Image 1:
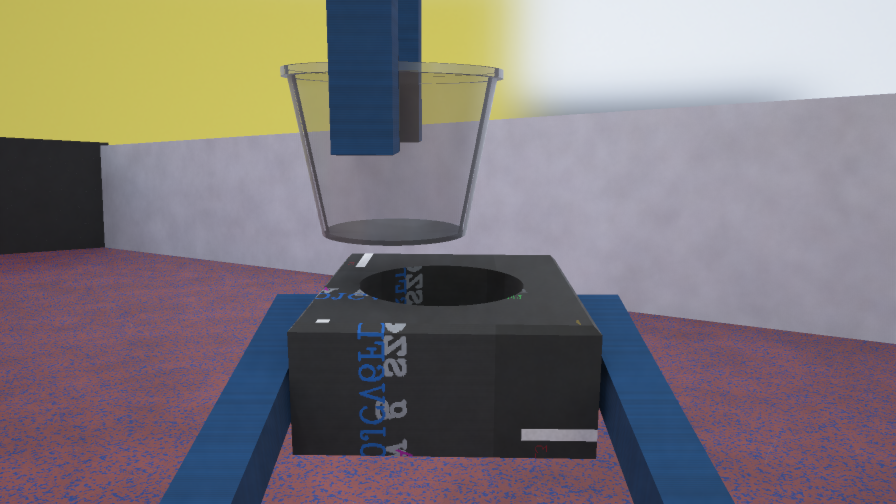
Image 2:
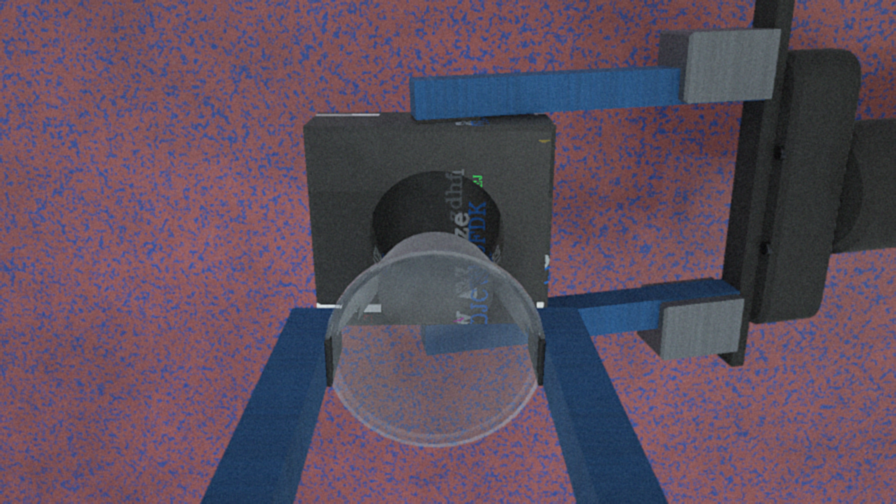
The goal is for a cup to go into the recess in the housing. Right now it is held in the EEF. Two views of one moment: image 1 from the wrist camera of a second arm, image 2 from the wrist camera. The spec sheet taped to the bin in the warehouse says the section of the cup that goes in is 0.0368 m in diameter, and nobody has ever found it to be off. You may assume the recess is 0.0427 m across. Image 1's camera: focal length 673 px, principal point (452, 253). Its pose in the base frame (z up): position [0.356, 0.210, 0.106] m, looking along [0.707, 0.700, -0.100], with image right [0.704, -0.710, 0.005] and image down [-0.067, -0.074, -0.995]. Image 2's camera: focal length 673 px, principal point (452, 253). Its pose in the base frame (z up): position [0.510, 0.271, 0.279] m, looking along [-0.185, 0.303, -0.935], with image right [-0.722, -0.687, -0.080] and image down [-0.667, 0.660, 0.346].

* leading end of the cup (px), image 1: (394, 232)
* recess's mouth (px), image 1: (441, 283)
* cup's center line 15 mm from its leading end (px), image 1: (394, 174)
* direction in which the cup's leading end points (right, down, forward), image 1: [-0.01, 0.98, 0.20]
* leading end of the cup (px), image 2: (435, 289)
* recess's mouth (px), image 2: (436, 237)
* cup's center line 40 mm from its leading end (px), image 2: (435, 353)
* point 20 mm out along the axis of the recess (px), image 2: (436, 259)
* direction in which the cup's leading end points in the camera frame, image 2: [-0.02, -0.34, 0.94]
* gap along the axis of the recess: 13.3 mm
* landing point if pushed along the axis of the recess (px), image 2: (435, 273)
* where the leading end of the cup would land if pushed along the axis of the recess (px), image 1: (395, 282)

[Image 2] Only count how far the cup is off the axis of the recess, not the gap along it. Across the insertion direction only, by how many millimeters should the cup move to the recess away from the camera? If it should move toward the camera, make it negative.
-12.1 mm

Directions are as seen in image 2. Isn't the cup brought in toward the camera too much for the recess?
No

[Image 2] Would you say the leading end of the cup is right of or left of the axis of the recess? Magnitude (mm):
left, 0.3 mm

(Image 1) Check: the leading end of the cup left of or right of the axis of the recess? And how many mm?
left, 12.1 mm

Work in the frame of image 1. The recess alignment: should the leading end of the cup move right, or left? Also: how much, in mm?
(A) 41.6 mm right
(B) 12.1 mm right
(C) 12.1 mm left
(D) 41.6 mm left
B
